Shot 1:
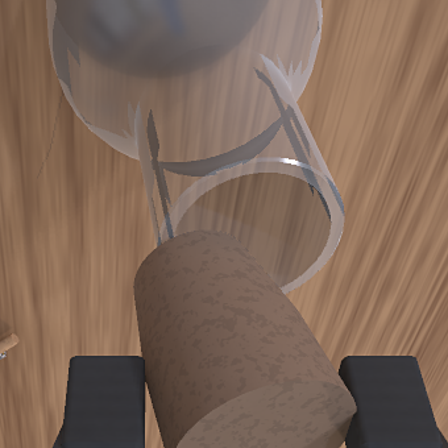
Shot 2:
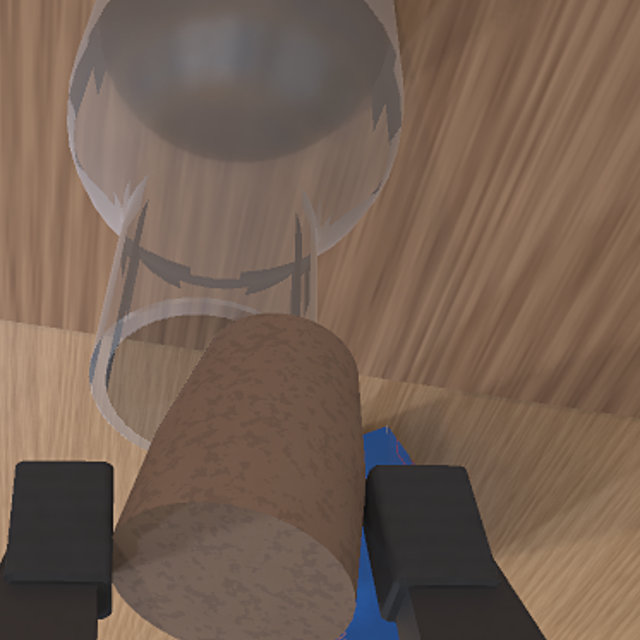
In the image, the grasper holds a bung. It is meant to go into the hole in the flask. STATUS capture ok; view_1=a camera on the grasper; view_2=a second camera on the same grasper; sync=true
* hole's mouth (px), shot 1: [251, 240]
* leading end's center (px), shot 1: [191, 277]
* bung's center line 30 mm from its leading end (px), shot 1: [260, 435]
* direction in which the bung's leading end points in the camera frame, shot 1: [-0.26, -0.73, 0.63]
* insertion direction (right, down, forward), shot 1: [-0.13, -0.75, 0.65]
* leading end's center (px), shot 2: [280, 374]
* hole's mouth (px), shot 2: [200, 390]
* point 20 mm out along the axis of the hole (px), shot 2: [186, 515]
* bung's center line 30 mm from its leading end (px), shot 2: [230, 575]
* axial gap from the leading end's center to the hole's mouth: 0.0014 m
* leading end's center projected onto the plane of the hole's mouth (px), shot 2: [280, 366]
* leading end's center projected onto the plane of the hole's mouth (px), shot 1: [190, 271]

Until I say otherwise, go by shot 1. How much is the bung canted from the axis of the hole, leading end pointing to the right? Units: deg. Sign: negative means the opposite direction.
-8

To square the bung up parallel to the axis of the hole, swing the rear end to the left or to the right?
left

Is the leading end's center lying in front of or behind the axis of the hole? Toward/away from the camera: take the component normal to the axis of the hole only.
behind

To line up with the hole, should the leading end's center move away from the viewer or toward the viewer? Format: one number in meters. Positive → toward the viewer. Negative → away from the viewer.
0.0026

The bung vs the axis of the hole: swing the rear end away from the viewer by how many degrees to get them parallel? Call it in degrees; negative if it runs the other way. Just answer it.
-2

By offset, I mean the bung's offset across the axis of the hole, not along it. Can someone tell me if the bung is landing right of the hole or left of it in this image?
It's landing left of it.

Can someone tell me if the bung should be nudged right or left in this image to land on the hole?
It should be nudged right.

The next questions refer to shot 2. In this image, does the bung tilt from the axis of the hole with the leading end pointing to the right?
yes

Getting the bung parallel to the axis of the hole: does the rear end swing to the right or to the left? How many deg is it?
right, 8°
